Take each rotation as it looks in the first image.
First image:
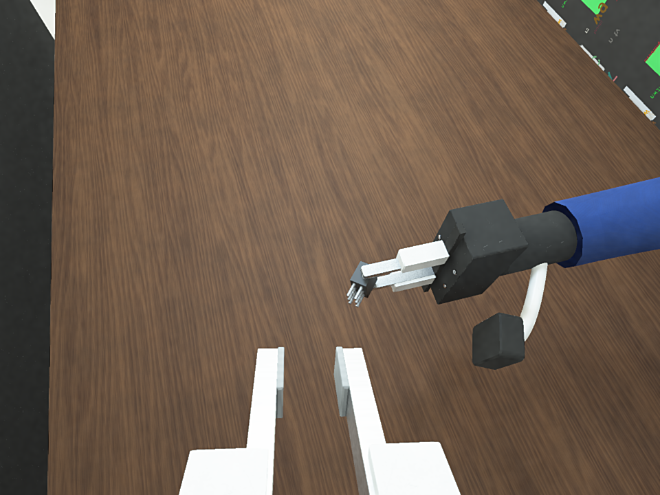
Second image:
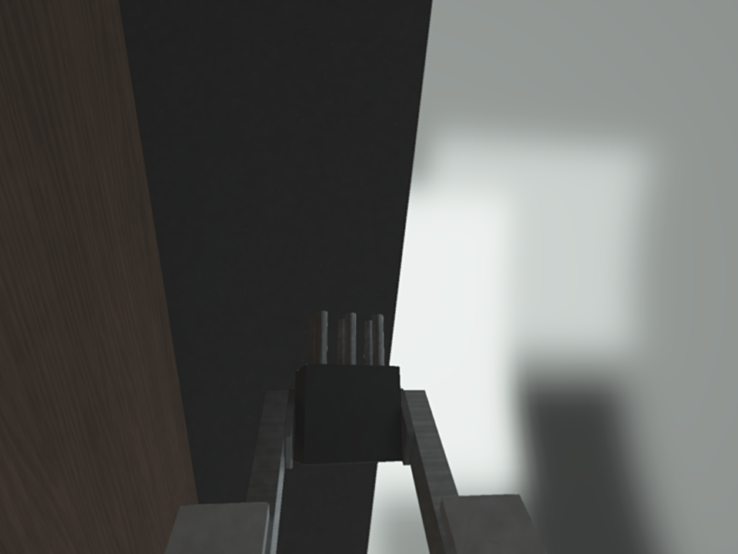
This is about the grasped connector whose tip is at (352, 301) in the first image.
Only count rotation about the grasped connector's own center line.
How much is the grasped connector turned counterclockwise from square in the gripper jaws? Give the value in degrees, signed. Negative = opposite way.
12

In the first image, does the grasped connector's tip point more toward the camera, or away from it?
Toward
